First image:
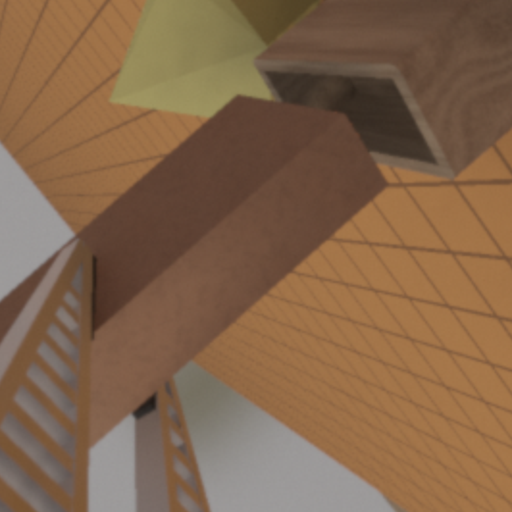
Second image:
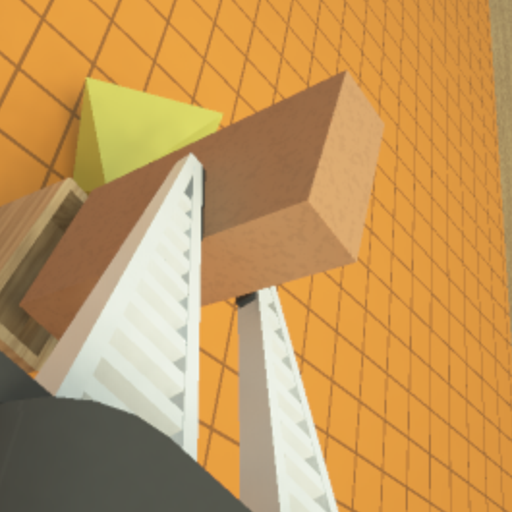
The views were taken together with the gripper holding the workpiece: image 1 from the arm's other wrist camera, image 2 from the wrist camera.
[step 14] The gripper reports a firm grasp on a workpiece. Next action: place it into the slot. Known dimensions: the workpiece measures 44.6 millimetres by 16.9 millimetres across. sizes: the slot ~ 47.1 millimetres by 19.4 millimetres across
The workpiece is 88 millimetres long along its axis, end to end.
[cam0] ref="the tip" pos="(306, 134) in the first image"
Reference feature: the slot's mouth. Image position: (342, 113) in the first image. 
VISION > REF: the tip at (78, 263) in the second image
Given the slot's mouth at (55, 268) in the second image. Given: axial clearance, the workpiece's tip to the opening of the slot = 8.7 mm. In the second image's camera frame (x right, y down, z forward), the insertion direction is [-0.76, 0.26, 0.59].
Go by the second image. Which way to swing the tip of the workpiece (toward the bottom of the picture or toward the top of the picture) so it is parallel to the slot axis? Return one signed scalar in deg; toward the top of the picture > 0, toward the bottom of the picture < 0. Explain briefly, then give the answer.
Tip at (78, 263)
50 mm back along its center line: (213, 211)
If it were straight, that would be at (215, 221)
The difference has a component of 10.9 px toward the top of the picture
At about 4.22 px/mm, that's 10.9 / 4.22 = 2.6 mm
Its tail end leans asin(2.6 / 50) = 3° that way, so its tip points toward the bottom of the picture
Final answer: +3
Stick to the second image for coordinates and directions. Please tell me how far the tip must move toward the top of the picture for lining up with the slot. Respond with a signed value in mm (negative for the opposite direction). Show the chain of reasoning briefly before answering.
Tip at (78, 263), slot at (55, 268)
Gap along the axis ≈ 8.7 mm
Pushed straight in, it lands at (59, 269)
Its miss has a component of 2.2 px toward the bottom of the picture
Scale that way ≈ 3.52 px/mm
Offset = 2.2 / 3.52 = 0.6 mm
Final answer: +0.6
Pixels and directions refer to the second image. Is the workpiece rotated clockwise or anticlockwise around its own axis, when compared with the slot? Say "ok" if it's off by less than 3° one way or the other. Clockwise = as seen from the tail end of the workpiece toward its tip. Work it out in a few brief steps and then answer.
Across its tip, its midline runs from (58, 243) to (99, 283)
Matched to the slot, that would run from (58, 243) to (99, 283)
So it's rolled about 0°
Final answer: ok
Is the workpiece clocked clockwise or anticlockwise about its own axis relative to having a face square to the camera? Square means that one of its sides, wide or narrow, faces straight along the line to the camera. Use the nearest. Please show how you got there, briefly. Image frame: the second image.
Across its tip, its midline runs from (58, 243) to (99, 283)
Square to the camera, that would run from (68, 235) to (89, 291)
So it's rolled about 31° anticlockwise
Final answer: anticlockwise
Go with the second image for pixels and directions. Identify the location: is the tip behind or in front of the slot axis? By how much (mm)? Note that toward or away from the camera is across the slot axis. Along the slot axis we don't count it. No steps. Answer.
1.2 mm behind
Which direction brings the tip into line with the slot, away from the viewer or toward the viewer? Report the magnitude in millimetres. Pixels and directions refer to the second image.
1.2 mm toward
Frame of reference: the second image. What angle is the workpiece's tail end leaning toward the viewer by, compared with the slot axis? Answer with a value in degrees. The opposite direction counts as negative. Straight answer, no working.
0
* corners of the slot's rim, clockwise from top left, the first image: (263, 70), (392, 78), (439, 165), (304, 138)
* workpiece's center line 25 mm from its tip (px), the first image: (214, 215)
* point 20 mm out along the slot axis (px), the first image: (269, 174)
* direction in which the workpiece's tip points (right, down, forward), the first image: [0.75, -0.66, 0.04]
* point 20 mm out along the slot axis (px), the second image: (102, 253)
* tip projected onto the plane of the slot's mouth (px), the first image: (337, 108)
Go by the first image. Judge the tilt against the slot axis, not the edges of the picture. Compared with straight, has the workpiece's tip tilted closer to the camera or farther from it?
Closer to the camera.
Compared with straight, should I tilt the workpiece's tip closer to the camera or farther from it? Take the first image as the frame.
Farther from the camera.
